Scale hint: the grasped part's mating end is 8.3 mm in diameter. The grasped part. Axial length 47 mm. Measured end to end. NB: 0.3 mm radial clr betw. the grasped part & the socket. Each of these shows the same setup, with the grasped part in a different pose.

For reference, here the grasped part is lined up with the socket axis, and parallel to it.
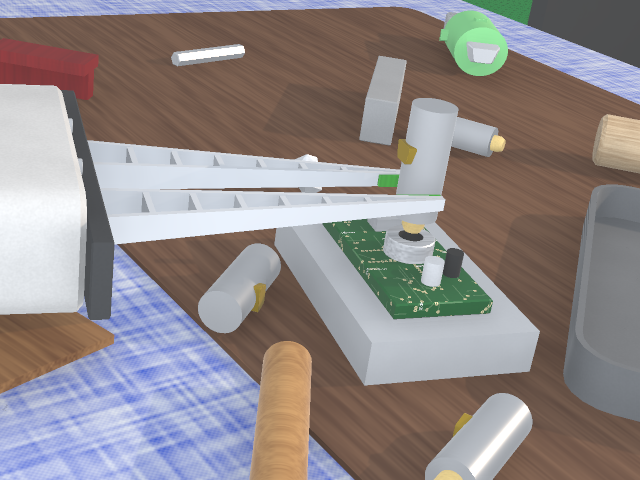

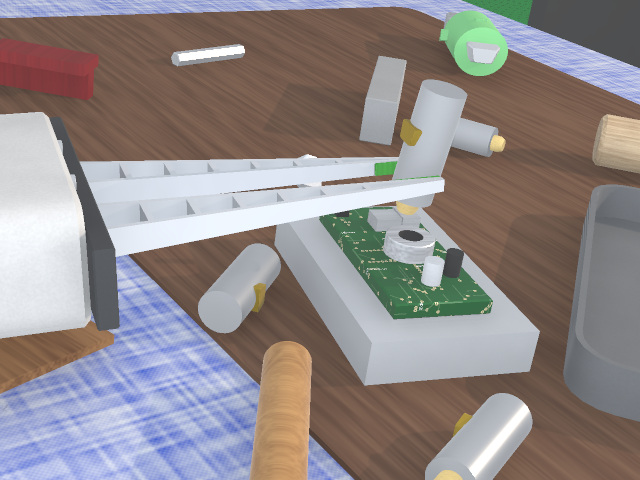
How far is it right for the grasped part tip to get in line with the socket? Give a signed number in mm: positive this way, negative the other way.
3.5

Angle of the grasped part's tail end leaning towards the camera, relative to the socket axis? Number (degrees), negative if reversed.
1.4

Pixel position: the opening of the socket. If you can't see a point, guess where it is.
(410, 235)

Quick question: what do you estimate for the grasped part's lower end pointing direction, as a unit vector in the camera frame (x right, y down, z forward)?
[-0.24, 0.86, 0.46]

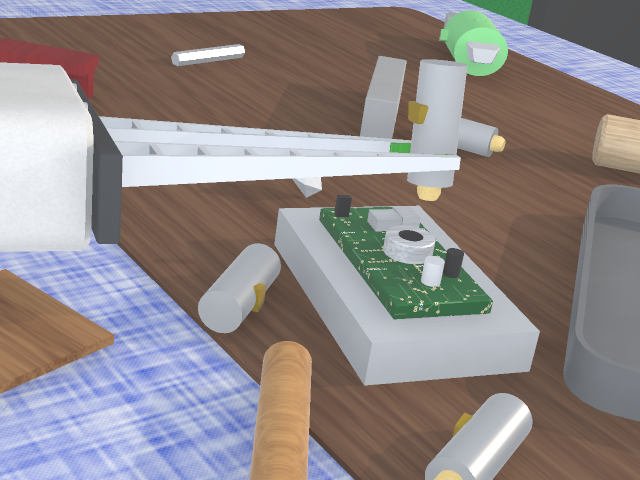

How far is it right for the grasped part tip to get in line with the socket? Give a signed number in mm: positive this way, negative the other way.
-3.5

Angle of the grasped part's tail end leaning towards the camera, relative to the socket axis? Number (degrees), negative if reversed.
-8.7

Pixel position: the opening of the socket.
(410, 235)

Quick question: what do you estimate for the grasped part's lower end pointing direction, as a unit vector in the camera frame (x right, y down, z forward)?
[-0.09, 0.96, 0.28]

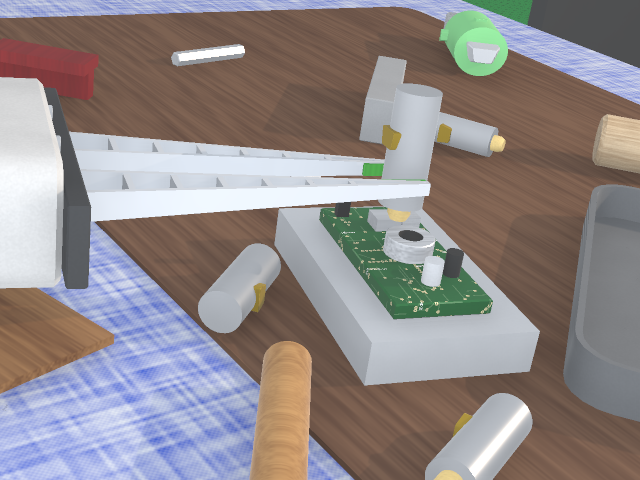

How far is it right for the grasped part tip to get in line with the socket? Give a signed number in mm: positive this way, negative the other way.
5.7

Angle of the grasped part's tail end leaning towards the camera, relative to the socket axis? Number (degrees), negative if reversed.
-2.5

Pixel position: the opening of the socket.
(410, 235)

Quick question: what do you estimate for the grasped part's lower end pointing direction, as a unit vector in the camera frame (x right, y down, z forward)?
[-0.13, 0.91, 0.39]

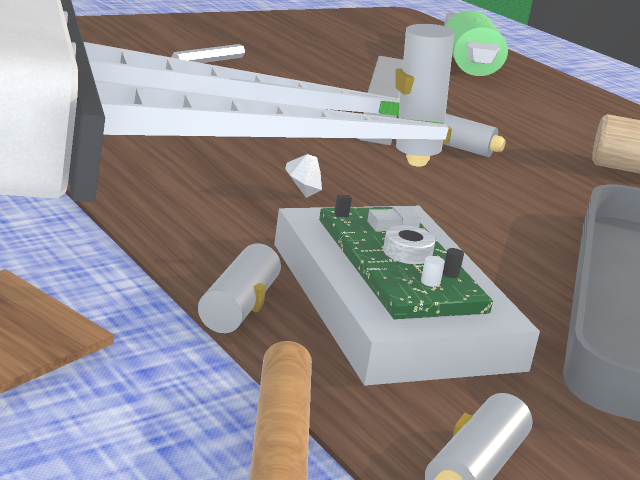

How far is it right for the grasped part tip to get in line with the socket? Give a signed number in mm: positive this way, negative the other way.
2.4

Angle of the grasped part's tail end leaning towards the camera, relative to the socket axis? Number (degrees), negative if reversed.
2.5

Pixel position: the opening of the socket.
(410, 235)

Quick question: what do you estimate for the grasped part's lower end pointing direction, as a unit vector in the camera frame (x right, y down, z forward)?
[-0.05, 0.89, 0.46]

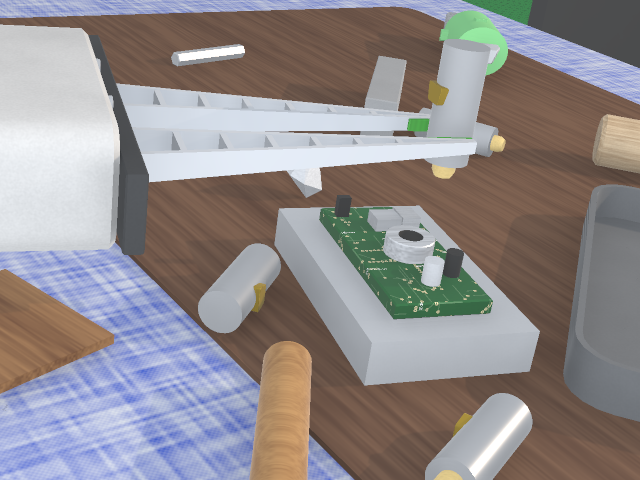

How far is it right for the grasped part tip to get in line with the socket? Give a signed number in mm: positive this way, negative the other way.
-6.9

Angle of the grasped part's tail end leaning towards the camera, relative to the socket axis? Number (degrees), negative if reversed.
-1.1

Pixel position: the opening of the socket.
(410, 235)

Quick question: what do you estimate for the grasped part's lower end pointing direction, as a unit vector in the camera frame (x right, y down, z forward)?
[-0.13, 0.90, 0.41]

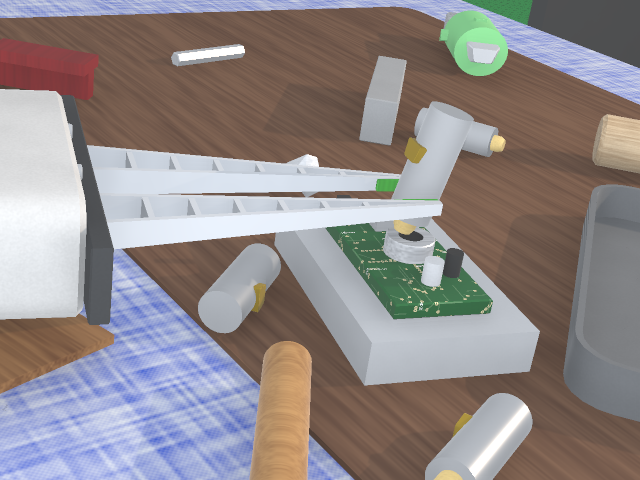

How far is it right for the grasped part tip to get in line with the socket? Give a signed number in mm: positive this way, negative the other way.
3.5

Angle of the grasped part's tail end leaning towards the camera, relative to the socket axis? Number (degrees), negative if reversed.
-4.6

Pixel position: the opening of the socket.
(410, 235)

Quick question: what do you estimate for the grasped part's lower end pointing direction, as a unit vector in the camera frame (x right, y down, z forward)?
[-0.34, 0.87, 0.36]

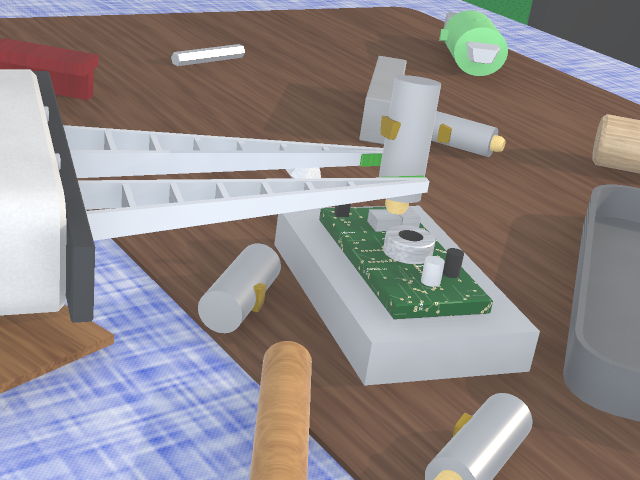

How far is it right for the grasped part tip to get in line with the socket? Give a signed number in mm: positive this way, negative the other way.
6.8

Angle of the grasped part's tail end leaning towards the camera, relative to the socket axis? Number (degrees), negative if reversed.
-6.9

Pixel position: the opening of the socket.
(410, 235)

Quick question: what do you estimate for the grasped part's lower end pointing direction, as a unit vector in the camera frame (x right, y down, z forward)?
[-0.14, 0.94, 0.32]
